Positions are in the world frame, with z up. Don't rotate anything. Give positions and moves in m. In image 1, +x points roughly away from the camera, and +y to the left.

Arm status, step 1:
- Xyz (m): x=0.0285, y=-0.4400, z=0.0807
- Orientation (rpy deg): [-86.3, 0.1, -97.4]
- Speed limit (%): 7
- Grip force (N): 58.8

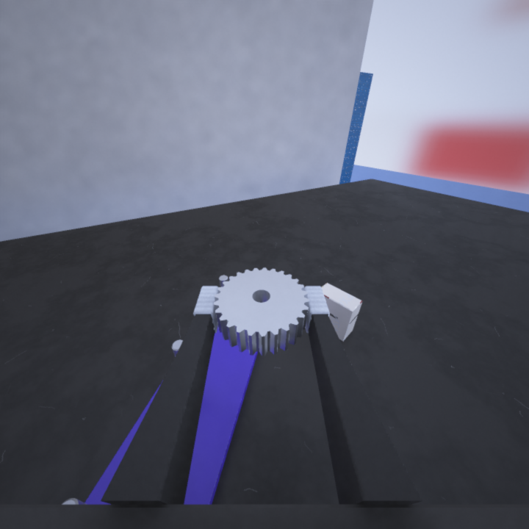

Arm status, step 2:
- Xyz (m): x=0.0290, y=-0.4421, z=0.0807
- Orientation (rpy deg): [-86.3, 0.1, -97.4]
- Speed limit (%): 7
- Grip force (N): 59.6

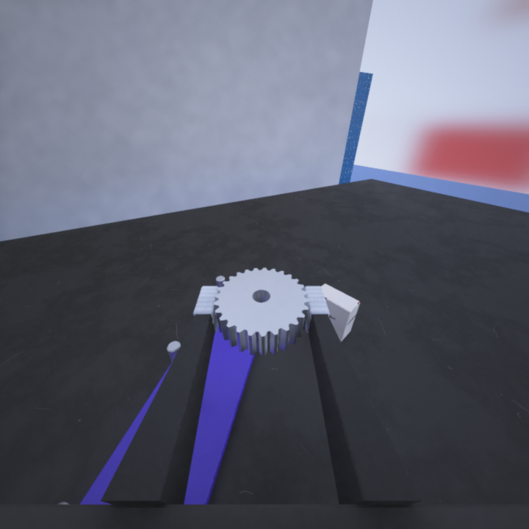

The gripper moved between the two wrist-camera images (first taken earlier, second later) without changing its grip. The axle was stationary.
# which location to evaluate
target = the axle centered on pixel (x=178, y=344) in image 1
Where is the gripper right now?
x=0.0290, y=-0.4421, z=0.0807
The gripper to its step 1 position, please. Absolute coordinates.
x=0.0285, y=-0.4400, z=0.0807
